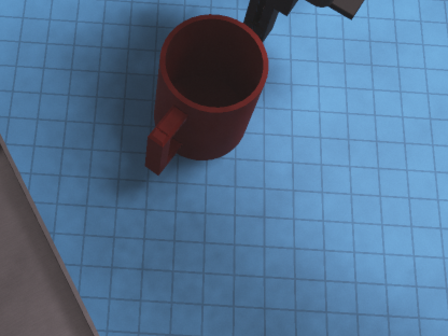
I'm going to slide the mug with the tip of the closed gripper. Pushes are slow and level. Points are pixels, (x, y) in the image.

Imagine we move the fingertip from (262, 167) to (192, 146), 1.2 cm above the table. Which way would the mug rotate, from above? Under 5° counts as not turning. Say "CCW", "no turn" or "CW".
CW
